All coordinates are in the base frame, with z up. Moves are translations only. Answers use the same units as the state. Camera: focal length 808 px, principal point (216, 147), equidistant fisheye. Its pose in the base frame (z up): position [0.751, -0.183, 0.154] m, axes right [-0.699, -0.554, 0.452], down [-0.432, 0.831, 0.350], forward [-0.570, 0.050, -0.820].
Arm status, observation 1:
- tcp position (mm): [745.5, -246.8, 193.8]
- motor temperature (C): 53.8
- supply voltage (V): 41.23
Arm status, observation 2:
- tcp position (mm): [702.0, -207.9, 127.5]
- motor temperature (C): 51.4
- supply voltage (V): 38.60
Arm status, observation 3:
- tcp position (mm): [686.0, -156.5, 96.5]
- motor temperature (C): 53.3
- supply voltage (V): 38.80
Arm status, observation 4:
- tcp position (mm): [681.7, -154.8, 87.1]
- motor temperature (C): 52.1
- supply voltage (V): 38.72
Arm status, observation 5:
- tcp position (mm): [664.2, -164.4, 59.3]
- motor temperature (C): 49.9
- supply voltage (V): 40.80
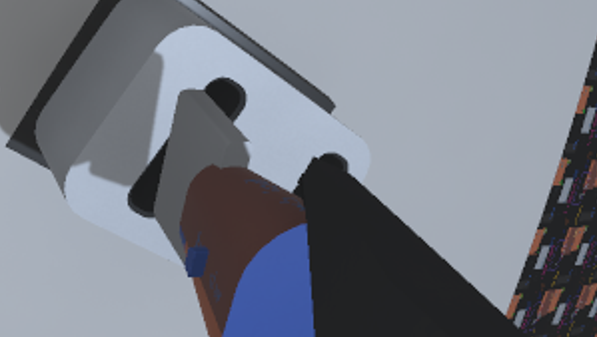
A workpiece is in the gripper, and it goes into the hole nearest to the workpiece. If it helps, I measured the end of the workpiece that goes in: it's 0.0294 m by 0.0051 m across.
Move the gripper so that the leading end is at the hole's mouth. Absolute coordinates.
[655.9, -165.3, 48.7]
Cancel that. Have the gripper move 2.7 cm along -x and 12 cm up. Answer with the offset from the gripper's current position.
[-27.0, 0.0, 120.0]
